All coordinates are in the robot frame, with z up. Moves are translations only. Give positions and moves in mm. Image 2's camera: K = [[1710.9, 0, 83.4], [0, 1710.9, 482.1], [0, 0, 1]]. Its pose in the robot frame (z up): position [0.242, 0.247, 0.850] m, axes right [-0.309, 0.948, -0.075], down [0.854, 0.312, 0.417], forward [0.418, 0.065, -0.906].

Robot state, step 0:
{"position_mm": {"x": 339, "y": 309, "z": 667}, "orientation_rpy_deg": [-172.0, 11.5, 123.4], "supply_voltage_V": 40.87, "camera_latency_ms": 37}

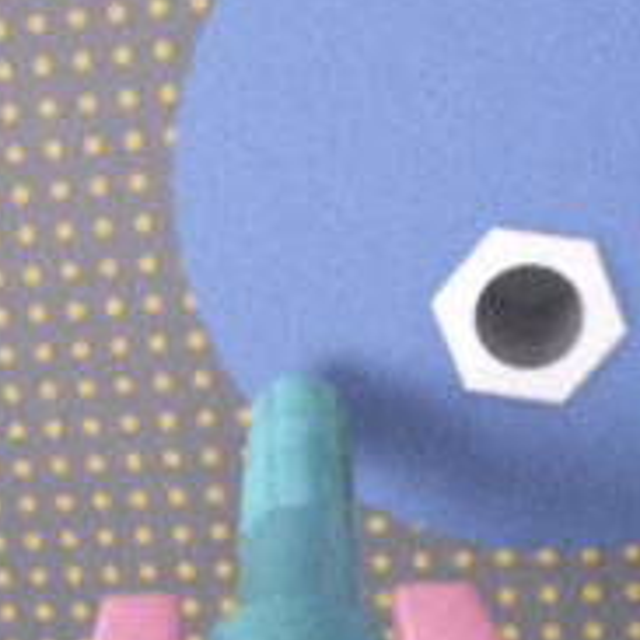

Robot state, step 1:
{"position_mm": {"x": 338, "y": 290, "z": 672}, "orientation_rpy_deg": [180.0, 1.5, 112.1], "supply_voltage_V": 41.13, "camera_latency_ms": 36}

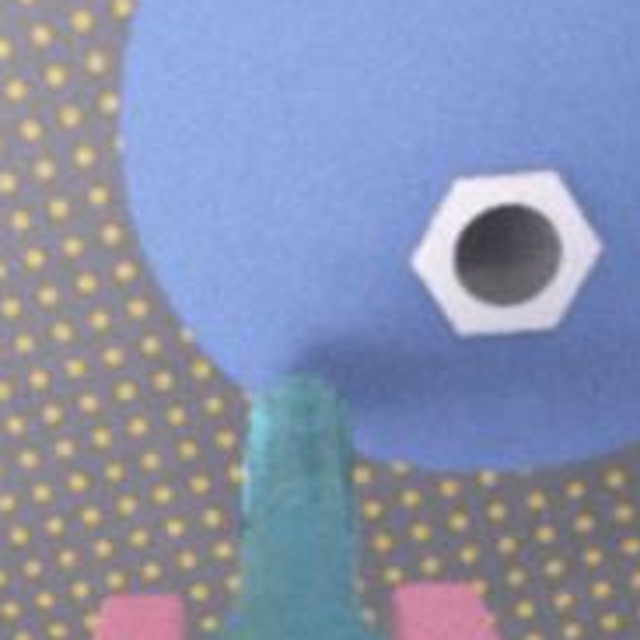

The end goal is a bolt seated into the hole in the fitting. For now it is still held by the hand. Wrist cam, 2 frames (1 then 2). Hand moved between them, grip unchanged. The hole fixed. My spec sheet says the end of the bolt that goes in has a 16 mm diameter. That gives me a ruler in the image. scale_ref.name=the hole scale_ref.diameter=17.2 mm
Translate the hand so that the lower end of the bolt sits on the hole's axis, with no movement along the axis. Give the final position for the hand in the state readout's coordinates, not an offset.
{"x": 306, "y": 313, "z": 672}
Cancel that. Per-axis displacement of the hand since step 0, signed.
{"x": -1, "y": -19, "z": 5}
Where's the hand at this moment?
{"x": 338, "y": 290, "z": 672}
